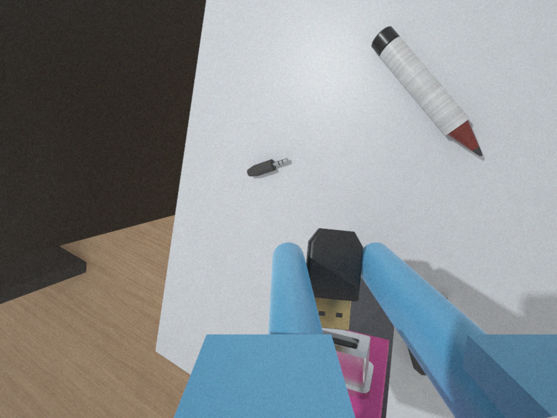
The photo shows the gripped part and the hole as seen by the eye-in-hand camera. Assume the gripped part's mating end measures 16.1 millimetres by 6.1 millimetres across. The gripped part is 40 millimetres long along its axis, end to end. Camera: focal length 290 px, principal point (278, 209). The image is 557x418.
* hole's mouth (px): (337, 339)
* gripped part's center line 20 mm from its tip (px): (332, 277)
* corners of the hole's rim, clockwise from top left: (319, 329), (359, 339), (356, 349), (315, 338)
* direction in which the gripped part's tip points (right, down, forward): [-0.10, 0.99, -0.06]
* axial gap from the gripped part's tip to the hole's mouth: 4.1 mm
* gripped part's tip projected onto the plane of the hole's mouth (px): (327, 334)
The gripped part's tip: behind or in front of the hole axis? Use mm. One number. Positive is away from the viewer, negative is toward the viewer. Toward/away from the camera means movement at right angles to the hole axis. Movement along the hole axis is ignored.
1.9
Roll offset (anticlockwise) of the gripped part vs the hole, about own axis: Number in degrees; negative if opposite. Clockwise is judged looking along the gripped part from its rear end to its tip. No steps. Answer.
24
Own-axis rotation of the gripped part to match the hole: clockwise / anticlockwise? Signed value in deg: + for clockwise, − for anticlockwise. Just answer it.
24
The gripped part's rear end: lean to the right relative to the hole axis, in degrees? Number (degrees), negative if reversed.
3
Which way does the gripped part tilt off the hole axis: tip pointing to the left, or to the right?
left
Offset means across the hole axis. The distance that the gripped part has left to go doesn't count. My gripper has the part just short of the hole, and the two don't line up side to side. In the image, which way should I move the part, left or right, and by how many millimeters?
Right, 4.0 mm
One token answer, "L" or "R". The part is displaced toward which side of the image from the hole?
L
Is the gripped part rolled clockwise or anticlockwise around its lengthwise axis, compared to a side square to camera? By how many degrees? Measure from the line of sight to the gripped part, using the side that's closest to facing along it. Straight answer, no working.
12 degrees anticlockwise
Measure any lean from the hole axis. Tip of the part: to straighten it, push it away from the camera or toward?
Away
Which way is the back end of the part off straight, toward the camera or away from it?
Away from the camera, by 16°.
